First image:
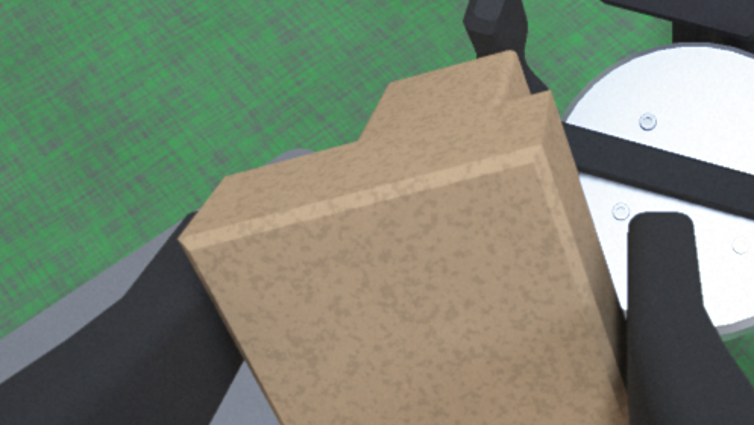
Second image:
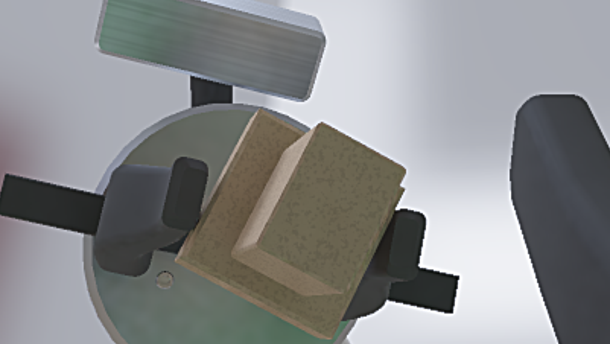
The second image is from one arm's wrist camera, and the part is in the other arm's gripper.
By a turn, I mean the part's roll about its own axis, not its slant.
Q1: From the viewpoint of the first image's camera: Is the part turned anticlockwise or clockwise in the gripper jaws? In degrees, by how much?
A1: Anticlockwise, 16°
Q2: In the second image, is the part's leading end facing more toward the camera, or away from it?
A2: Toward
